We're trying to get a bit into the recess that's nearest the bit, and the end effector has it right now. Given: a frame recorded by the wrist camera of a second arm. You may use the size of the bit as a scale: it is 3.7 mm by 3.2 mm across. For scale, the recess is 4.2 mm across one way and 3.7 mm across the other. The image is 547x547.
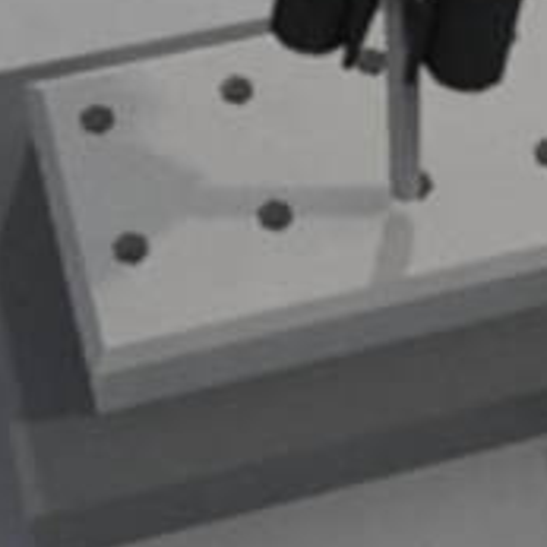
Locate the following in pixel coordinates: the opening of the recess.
[415, 183]
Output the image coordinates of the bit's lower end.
[405, 189]
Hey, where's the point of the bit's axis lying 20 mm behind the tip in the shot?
[403, 76]
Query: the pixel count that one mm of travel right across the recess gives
9.1
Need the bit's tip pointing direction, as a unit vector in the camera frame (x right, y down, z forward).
[0.06, 0.56, 0.83]
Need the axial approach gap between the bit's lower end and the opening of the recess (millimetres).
2
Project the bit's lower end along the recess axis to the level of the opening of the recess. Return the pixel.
[403, 199]
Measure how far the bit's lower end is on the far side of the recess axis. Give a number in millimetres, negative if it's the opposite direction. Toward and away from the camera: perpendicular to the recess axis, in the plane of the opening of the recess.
-2
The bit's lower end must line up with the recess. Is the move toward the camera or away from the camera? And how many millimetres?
2 mm away
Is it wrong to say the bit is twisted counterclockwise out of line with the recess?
Yes
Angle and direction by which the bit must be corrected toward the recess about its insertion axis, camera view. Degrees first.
18° counterclockwise
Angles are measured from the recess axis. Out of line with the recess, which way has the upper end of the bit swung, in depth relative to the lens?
Away from the lens
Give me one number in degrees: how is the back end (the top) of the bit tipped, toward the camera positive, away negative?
-3°
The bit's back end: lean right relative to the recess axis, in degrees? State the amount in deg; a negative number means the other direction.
-8
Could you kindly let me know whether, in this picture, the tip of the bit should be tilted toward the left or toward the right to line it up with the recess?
The tip should be tilted toward the left.
